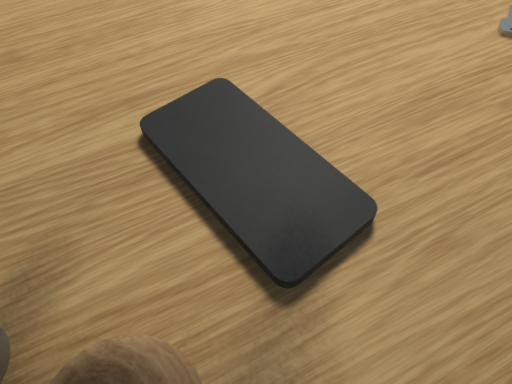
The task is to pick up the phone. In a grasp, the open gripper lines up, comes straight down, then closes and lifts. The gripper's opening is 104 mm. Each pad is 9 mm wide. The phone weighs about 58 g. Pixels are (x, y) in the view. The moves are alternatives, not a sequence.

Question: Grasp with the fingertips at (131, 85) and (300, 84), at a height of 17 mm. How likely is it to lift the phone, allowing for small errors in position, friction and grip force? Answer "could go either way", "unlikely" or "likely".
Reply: unlikely

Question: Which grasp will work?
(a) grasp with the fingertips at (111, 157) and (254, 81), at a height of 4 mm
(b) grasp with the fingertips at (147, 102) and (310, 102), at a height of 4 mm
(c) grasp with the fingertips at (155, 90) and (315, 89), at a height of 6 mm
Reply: (a)

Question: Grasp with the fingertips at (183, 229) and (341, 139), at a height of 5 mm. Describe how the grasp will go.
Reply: It's held firmly, and lifts cleanly.

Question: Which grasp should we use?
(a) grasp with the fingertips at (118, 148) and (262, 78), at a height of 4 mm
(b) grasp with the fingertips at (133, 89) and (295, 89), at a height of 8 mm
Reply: (a)

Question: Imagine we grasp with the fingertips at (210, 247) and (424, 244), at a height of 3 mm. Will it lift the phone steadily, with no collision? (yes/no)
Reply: no
